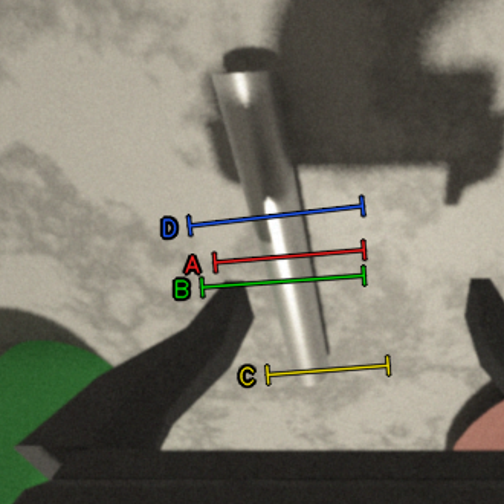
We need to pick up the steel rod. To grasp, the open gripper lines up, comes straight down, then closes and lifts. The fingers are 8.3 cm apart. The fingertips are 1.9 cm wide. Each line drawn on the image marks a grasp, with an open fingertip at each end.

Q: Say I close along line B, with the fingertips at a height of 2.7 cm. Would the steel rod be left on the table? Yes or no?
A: Yes
